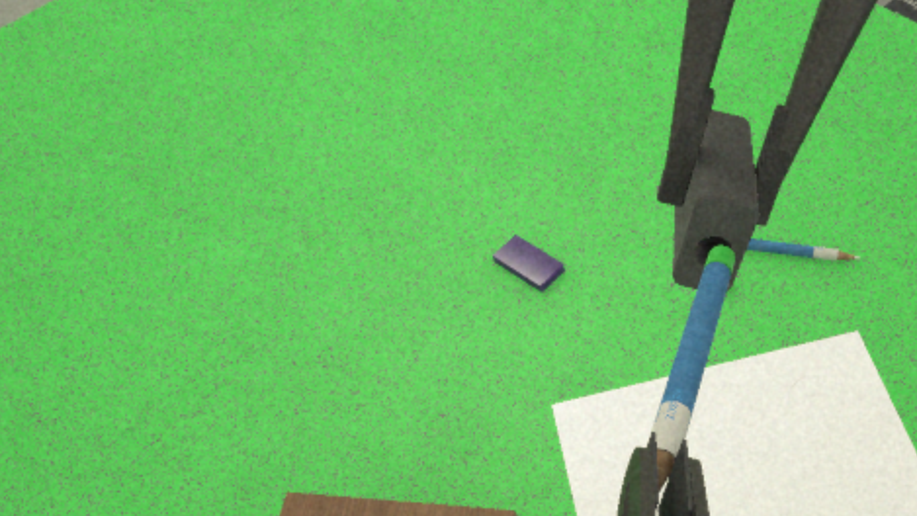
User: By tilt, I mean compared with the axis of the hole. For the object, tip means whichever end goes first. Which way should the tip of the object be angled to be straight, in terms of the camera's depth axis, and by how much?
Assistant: Toward the camera, 5°
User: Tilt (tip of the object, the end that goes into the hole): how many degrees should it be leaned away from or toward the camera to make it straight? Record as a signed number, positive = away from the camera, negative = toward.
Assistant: -5°
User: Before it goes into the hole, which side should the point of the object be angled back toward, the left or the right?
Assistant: It should be angled back toward the left.
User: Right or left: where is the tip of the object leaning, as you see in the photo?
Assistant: right
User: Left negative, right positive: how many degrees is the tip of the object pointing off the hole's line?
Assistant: 10°
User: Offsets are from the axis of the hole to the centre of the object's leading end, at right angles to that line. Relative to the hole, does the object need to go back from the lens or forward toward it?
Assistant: Back from the lens, 2.7 mm.
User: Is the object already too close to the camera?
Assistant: Yes
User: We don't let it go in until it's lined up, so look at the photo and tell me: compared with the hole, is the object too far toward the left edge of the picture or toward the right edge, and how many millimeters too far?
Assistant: Toward the right edge, 2.7 mm
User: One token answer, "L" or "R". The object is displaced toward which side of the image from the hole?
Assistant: R
